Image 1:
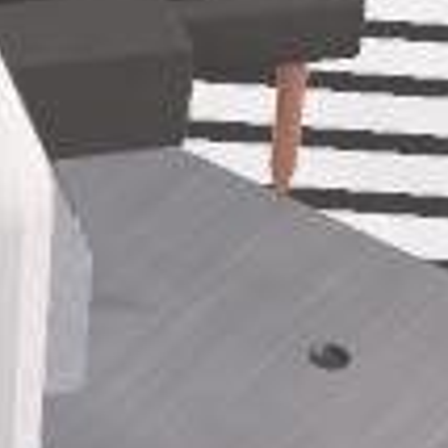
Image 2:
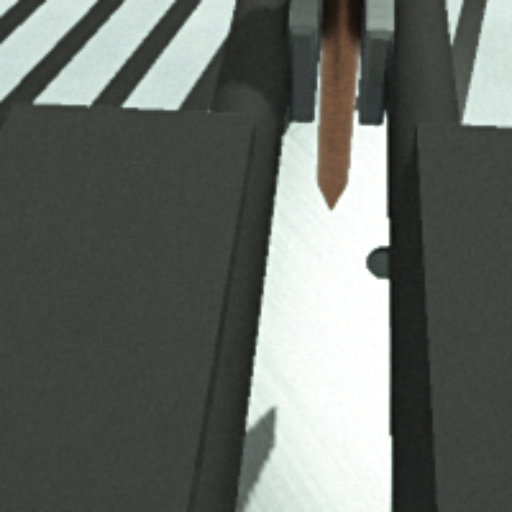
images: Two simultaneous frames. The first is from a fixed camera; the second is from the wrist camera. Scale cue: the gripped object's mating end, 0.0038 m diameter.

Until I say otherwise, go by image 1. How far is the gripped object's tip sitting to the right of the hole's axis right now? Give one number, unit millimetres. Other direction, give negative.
-10.5
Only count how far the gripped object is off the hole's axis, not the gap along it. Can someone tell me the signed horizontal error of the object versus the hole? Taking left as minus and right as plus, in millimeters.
-10.5 mm
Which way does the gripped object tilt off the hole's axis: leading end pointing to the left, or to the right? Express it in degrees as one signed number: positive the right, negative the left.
3
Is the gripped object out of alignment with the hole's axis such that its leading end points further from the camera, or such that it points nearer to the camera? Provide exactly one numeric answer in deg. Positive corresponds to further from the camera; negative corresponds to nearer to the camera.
1
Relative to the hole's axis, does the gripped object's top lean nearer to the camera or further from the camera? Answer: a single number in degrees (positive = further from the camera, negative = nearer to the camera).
-1
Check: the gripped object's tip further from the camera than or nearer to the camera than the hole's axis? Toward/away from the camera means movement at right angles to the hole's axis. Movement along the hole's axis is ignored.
further
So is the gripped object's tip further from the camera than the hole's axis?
yes
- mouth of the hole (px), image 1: x=328, y=356
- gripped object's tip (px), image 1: x=279, y=200
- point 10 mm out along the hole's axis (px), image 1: x=339, y=299
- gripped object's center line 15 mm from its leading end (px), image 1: x=289, y=109
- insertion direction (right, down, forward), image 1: [-0.08, 0.79, 0.61]
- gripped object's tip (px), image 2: x=331, y=209
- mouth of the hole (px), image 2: x=385, y=262
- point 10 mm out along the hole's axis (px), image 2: x=391, y=219
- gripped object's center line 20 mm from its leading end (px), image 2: x=337, y=93
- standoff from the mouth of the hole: 21.3 mm
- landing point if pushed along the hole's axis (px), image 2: x=324, y=308
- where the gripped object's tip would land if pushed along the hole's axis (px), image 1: x=257, y=324
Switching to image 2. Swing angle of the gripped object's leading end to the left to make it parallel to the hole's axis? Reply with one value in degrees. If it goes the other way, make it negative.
0
